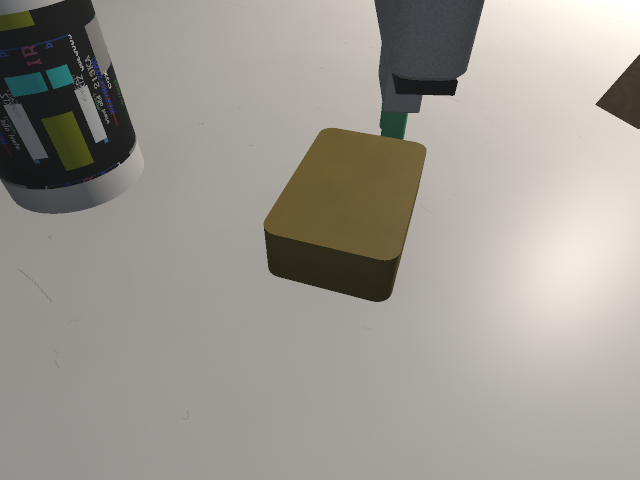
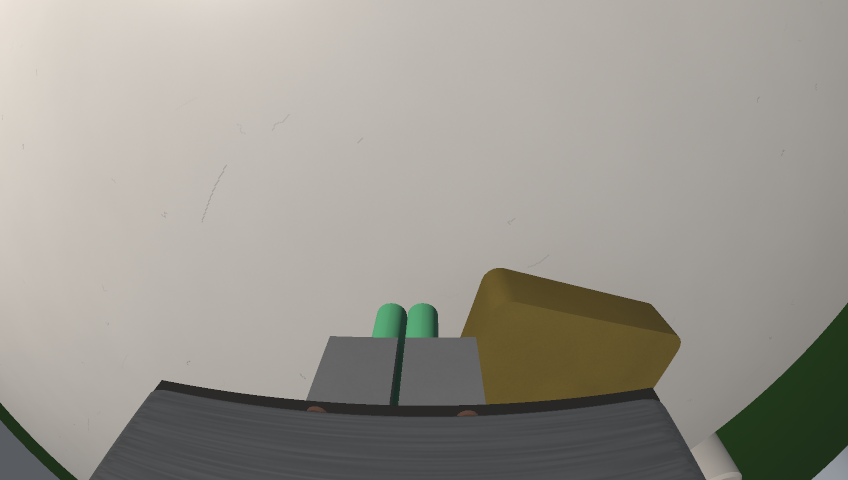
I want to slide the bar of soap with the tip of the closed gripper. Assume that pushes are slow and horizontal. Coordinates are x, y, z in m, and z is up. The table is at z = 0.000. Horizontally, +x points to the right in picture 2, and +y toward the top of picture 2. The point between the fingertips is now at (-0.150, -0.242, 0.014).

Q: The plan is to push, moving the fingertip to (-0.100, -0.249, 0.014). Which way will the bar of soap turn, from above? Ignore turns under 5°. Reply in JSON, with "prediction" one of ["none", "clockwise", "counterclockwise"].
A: {"prediction": "clockwise"}

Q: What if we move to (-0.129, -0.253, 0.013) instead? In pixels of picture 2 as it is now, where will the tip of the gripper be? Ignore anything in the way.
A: (465, 341)

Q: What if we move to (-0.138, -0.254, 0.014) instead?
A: (442, 344)
